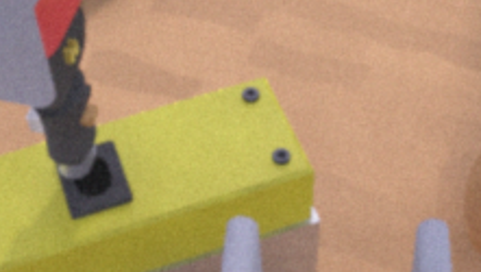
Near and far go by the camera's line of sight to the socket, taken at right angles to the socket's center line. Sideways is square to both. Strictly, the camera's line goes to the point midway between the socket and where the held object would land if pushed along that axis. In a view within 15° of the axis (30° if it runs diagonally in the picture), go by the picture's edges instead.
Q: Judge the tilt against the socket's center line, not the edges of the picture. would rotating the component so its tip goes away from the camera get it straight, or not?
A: no

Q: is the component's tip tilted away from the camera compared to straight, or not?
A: yes

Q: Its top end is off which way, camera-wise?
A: Toward the camera.

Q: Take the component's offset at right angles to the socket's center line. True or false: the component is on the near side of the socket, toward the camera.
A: False

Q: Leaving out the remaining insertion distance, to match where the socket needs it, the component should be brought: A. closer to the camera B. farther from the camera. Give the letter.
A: A

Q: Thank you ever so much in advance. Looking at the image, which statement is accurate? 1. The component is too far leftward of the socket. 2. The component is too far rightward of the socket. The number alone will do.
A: 1

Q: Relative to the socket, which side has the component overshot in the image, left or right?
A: Left

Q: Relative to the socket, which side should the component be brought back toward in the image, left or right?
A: Right

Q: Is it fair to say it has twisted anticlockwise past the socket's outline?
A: No
